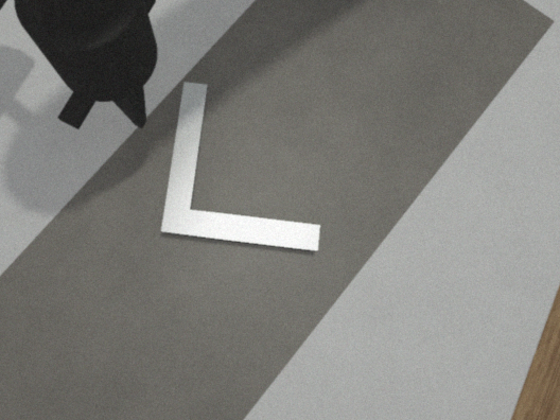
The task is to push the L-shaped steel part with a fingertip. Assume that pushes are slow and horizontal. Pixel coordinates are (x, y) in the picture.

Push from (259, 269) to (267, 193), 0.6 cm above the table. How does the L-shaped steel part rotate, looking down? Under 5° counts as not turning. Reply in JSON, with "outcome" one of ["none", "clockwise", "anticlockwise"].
{"outcome": "anticlockwise"}
